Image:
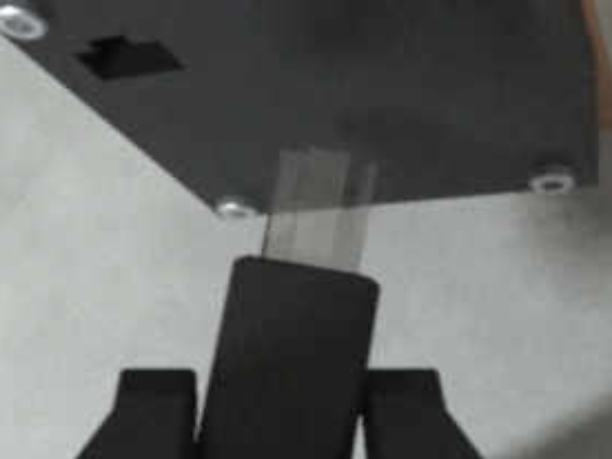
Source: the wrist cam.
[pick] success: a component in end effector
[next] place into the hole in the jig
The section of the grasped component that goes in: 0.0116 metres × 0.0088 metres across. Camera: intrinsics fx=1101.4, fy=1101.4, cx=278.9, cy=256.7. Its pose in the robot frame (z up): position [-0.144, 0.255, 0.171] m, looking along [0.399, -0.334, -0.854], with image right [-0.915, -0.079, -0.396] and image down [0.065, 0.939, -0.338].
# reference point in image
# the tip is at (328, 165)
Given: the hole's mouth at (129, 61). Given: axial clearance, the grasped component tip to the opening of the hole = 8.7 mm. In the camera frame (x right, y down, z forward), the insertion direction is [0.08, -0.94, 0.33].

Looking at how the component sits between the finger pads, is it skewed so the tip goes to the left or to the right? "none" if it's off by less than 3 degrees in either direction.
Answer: right

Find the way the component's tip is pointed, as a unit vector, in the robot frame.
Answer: [-0.11, -0.99, 0.00]

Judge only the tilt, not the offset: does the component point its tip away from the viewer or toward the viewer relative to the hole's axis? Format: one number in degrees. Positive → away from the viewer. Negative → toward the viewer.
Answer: -3

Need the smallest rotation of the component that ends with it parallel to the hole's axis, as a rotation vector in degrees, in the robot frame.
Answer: [0, 0, 6]

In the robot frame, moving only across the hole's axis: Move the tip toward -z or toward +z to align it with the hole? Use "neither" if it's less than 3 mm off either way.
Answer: +z

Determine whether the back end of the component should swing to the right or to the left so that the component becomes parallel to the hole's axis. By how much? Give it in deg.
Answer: 6 degrees right

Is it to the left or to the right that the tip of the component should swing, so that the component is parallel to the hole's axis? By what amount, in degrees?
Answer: 6 degrees left

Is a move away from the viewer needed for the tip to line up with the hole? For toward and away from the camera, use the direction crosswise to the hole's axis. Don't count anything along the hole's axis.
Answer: no

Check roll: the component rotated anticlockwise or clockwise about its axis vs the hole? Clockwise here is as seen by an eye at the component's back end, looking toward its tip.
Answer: clockwise
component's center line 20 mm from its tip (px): (299, 320)
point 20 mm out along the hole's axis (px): (107, 214)
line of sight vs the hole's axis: 61 degrees
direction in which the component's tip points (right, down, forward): [0.18, -0.94, 0.29]
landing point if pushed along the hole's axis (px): (332, 102)
